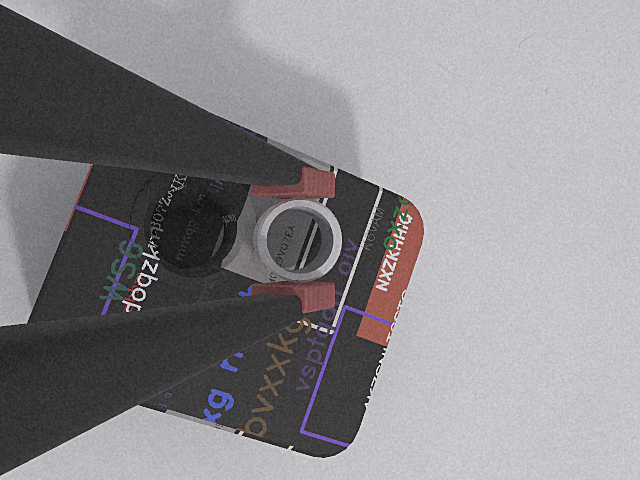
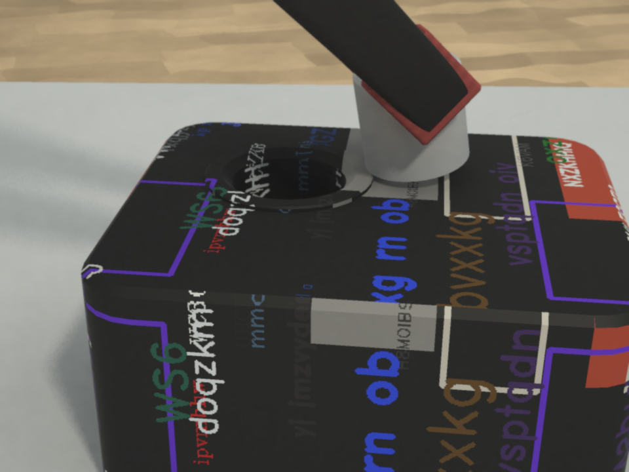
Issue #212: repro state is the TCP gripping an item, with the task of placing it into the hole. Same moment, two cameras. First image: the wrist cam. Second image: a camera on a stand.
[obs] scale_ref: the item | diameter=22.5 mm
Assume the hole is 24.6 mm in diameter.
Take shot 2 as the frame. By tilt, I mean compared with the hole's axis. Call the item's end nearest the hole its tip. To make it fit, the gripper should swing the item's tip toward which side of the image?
Left

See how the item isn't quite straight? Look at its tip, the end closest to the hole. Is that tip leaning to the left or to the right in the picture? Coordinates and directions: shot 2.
Right

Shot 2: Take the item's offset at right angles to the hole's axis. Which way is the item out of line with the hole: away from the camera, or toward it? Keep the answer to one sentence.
It is out of line away from the camera.

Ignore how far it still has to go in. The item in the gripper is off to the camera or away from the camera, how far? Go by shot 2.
Away from the camera, 5 mm.

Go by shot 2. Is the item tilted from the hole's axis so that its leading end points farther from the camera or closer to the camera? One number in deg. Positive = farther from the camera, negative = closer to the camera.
3

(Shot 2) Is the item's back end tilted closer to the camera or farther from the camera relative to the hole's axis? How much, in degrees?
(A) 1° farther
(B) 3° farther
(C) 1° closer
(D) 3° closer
D
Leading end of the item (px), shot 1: x=291, y=239
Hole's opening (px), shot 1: x=195, y=227
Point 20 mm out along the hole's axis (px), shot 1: x=207, y=225
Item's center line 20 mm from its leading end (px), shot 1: x=299, y=240
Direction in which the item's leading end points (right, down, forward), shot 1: [-0.15, -0.01, 0.99]
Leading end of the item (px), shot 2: x=416, y=157
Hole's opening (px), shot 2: x=288, y=171
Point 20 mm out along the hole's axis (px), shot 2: x=288, y=81
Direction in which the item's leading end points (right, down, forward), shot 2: [0.16, 0.86, 0.49]
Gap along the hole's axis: 2 mm
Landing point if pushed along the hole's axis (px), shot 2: x=416, y=166
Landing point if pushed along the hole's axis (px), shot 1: x=289, y=239

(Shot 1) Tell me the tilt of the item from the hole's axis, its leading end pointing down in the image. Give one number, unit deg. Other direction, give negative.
-1
